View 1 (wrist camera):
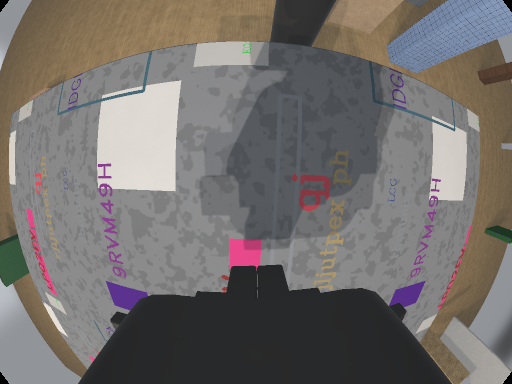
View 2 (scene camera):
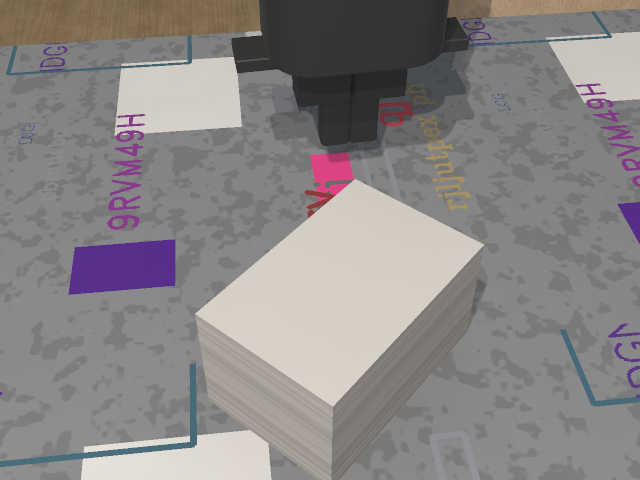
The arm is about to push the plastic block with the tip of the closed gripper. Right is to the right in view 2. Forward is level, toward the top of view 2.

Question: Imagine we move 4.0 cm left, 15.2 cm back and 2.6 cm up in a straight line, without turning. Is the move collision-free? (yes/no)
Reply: no
